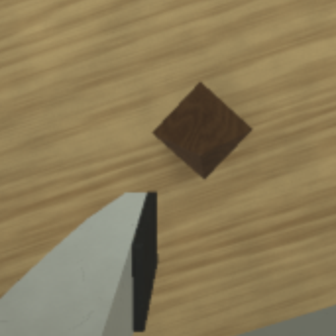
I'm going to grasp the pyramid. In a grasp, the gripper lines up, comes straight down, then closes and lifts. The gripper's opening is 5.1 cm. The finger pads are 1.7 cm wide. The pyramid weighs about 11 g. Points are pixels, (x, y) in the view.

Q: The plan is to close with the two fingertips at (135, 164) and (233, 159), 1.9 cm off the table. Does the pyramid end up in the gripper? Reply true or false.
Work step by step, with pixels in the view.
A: Way in: clear.
The fingers overlap it by 1.5 cm from their tips.
They meet a corner or a slope.
That's too steep for friction to hold.
Answer: false
